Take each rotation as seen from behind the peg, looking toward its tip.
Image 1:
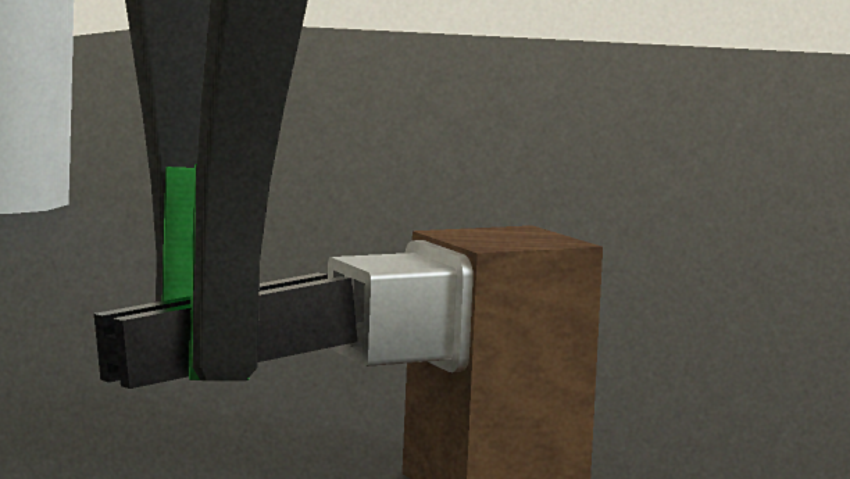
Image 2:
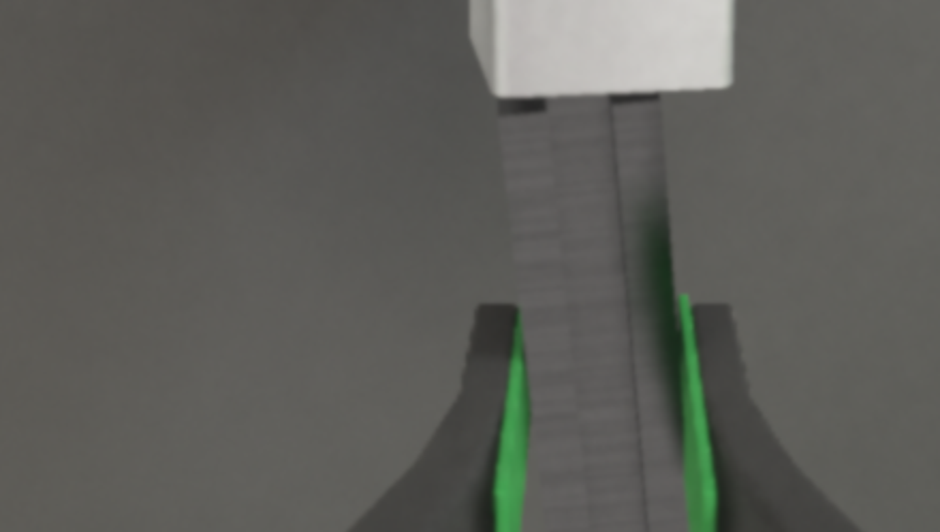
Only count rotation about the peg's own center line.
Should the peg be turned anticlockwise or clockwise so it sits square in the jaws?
anticlockwise
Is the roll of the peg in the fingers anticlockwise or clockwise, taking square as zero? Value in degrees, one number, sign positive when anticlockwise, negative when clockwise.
-4
